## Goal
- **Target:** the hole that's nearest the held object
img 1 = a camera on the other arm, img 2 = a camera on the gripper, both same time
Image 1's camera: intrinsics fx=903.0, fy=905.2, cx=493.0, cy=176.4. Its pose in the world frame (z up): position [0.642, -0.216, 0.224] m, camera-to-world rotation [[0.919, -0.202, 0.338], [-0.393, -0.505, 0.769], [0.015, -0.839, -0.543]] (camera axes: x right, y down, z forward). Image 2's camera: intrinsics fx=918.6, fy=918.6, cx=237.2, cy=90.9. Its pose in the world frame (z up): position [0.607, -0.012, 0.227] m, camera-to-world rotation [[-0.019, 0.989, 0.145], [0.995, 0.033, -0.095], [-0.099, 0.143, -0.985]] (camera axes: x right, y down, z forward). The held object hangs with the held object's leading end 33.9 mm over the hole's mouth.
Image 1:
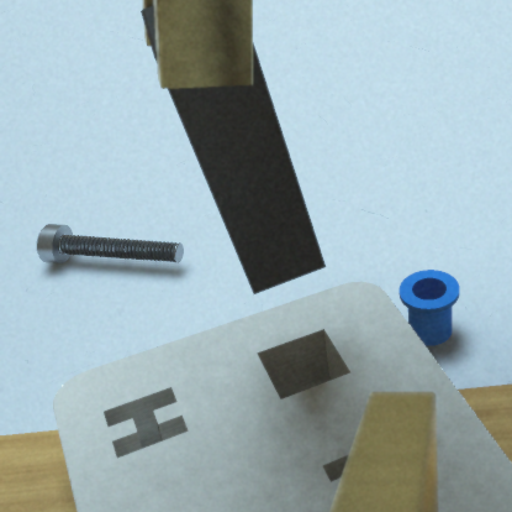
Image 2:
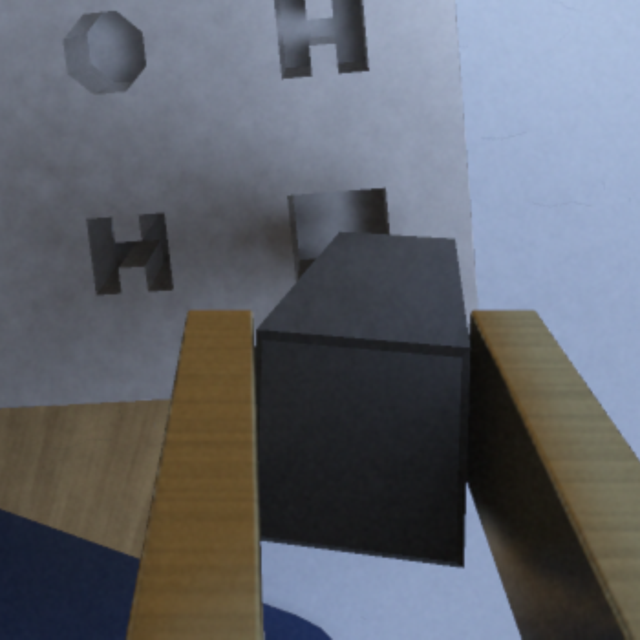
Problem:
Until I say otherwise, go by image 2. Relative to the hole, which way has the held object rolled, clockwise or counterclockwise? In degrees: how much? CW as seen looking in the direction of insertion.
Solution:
clockwise, 6.5°
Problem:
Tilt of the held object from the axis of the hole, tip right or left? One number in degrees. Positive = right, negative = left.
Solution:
5.4
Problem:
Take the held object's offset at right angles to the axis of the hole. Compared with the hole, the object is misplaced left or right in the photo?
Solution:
Right
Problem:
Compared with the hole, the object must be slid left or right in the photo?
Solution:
Left
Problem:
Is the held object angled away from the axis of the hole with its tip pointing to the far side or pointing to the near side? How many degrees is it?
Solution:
far side, 10.4°
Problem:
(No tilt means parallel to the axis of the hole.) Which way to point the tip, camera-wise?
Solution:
Toward the camera.
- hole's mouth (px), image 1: [303, 362]
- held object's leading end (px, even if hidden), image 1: [281, 258]
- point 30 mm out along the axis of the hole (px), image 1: [293, 287]
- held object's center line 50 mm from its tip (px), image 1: [234, 128]
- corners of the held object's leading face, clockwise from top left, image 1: [241, 248], [305, 224], [323, 268], [256, 293]
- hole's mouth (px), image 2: [340, 239]
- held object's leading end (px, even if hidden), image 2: [395, 291]
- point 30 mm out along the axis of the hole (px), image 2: [342, 285]
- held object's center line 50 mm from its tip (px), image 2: [378, 359]
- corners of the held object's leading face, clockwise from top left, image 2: [344, 235], [450, 242], [447, 348], [341, 339]
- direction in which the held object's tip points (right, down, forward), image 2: [0.21, 0.03, 0.98]
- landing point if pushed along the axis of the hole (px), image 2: [384, 238]
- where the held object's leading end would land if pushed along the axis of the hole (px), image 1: [293, 342]
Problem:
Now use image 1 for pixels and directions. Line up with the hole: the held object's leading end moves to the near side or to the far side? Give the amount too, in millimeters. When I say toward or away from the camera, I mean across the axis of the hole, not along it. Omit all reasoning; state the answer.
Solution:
near side, 9.7 mm
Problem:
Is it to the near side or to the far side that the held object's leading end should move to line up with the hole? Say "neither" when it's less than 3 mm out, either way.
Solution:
near side
